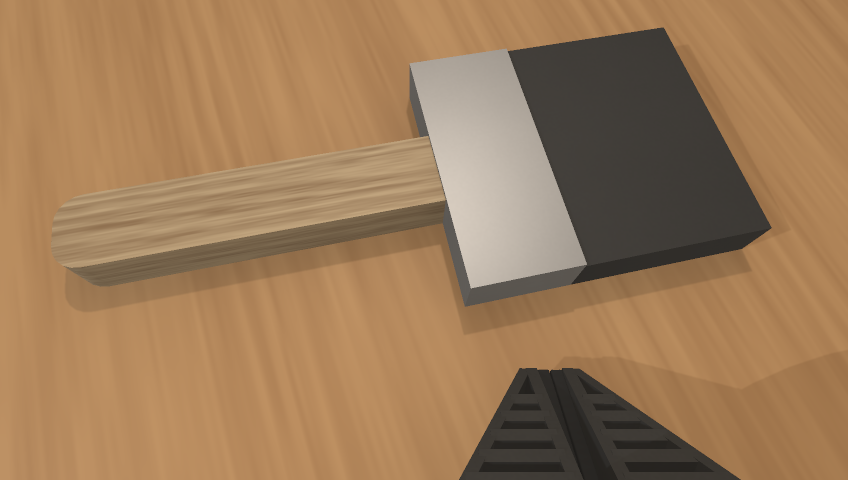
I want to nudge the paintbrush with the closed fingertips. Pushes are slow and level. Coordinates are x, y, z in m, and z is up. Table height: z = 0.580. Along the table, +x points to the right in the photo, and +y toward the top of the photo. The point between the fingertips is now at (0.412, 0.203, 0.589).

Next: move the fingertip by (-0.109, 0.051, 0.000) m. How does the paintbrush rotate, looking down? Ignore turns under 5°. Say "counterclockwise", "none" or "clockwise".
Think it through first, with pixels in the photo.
The push goes from (547, 378) to (72, 157).
In the photo, it goes mostly left.
The center of mass is at (476, 172). Projected to the push's height, it's at (477, 166).
The push's line passes below the center of mass.
Pushing left, below the center of mass, turns it clockwise.
Answer: clockwise

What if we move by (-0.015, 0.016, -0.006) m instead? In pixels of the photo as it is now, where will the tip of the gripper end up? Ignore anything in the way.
(466, 311)

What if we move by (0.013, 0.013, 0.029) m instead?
(662, 266)
